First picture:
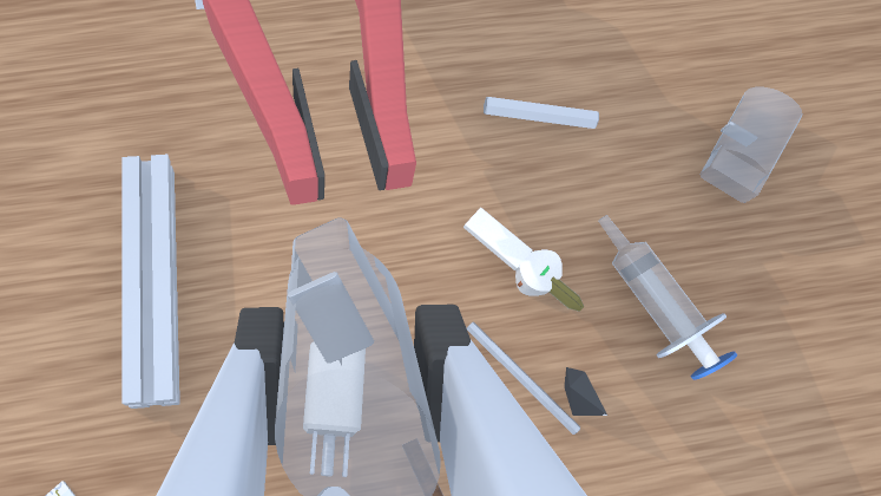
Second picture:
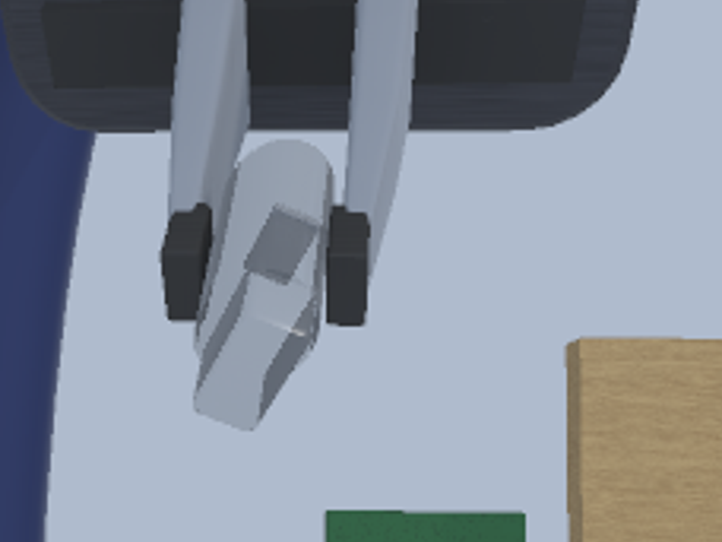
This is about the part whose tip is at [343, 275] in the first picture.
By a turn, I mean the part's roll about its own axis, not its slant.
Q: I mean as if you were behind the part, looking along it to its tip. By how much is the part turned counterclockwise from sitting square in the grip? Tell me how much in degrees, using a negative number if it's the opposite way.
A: 26
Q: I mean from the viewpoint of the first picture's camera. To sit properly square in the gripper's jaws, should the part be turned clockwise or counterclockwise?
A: Clockwise
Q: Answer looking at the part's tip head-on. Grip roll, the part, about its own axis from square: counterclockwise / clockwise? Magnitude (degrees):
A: 26 degrees clockwise
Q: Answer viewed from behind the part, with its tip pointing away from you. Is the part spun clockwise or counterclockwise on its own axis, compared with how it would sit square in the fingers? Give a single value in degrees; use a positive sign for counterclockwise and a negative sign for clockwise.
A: 26
